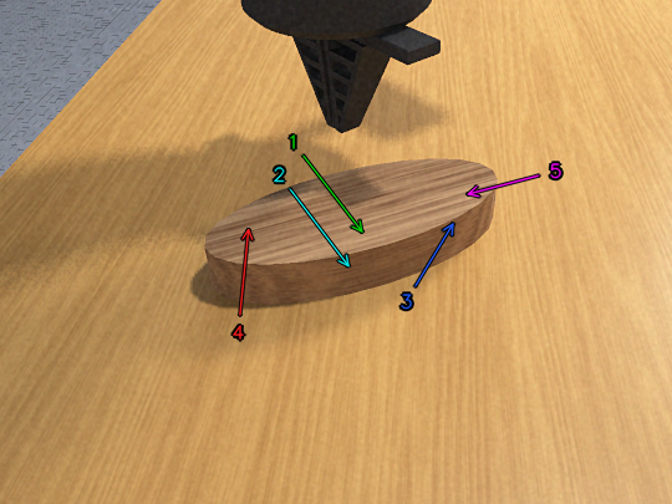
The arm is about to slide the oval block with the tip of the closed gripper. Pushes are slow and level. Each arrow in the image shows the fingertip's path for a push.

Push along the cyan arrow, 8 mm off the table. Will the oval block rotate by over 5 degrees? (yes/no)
yes
